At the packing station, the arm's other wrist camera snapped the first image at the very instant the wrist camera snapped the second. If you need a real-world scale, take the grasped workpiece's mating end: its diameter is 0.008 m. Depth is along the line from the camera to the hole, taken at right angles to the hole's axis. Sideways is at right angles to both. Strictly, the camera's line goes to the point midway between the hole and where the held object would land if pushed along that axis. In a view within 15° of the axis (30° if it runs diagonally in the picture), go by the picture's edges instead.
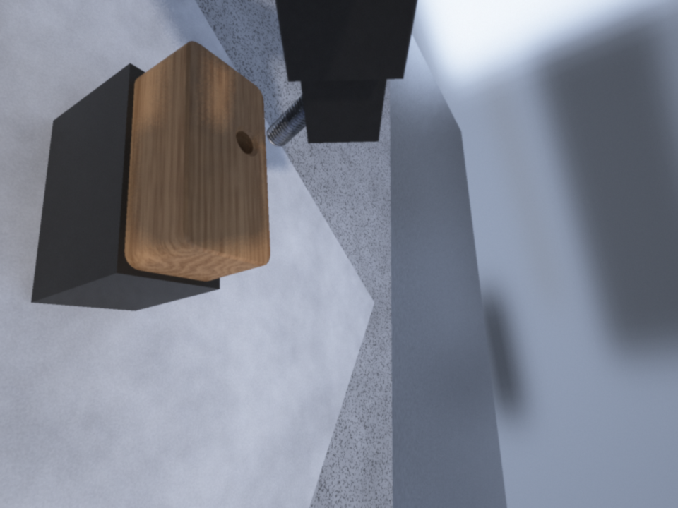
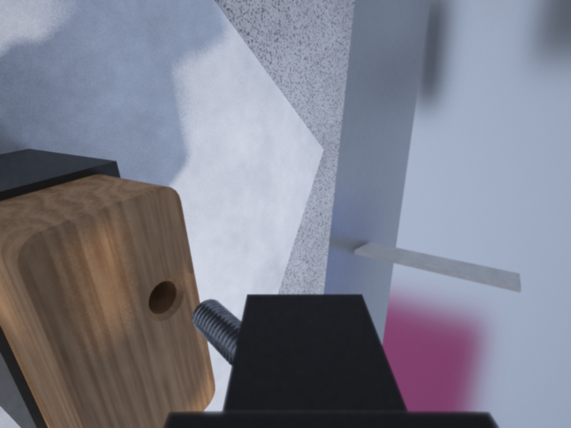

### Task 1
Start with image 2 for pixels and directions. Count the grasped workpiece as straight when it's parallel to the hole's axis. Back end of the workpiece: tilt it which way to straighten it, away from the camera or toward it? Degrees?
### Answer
Away from the camera, 13°
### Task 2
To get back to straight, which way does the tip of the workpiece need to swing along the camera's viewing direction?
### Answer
Toward the camera
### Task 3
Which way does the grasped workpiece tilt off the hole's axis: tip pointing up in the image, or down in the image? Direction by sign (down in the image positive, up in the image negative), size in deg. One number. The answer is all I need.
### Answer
-12
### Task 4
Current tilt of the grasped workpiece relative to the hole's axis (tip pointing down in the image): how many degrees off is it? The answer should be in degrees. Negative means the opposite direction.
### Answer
-12
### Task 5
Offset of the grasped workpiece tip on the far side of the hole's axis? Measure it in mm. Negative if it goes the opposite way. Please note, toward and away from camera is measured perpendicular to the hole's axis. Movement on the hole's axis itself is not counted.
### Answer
+3.0
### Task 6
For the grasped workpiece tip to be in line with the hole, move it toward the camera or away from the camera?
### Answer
Toward
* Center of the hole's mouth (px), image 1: (247, 141)
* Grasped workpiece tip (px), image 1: (275, 137)
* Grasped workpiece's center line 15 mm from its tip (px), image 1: (300, 114)
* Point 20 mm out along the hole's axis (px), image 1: (291, 119)
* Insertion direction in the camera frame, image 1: [-0.84, 0.22, 0.49]
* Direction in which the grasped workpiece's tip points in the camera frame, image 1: [-0.64, 0.30, 0.71]
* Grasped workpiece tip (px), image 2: (206, 313)
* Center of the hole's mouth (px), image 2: (166, 298)
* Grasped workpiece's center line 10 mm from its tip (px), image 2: (227, 333)
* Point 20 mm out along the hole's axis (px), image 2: (226, 324)
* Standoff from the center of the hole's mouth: 11.1 mm
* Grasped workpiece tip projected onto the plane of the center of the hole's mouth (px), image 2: (175, 300)
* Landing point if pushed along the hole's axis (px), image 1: (252, 148)
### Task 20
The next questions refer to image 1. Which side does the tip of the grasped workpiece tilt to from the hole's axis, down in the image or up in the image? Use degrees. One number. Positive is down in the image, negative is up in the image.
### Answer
+13
